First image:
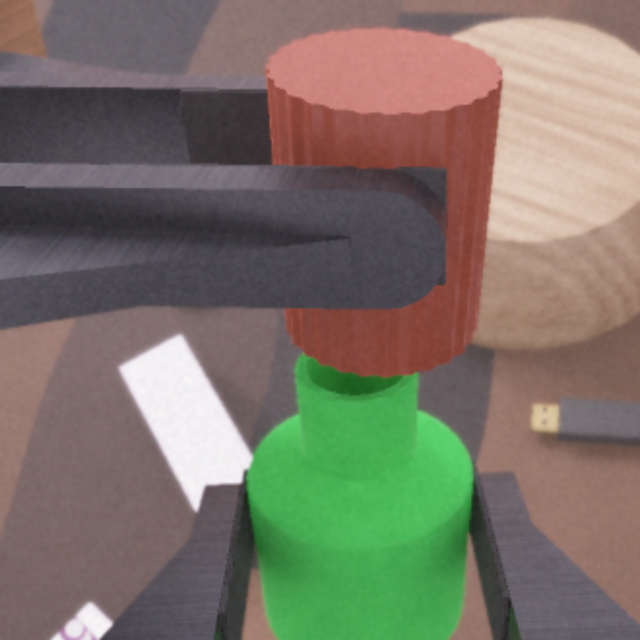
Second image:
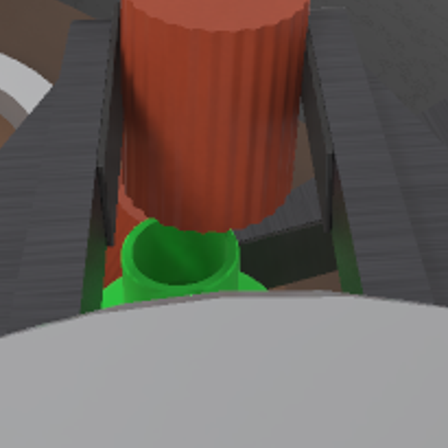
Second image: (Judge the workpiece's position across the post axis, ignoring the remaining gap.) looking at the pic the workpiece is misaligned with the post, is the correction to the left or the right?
to the left

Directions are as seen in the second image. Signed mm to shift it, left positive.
3.6 mm

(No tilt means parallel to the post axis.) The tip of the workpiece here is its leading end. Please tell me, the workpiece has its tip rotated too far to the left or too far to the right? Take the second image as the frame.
Too far to the left.

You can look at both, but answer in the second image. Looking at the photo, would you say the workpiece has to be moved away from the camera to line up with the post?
No

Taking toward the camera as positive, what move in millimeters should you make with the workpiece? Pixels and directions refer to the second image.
3.6 mm
